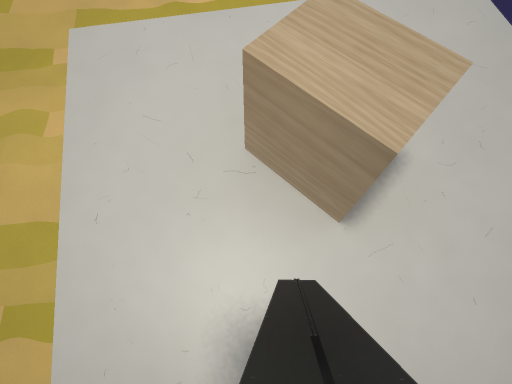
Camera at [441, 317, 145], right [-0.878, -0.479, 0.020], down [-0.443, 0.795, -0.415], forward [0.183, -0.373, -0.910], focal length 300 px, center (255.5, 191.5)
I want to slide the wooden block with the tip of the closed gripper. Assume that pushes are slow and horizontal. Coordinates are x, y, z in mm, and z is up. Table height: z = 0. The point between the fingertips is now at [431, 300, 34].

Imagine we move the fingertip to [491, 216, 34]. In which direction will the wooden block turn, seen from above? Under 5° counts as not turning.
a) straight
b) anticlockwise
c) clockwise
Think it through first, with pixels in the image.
The push goes from [295, 295] to [260, 77].
In the image, it goes mostly up.
The center of mass is at [334, 114].
The push's line passes left of the center of mass.
Pushing up, left of the center of mass, turns it clockwise.
Answer: c
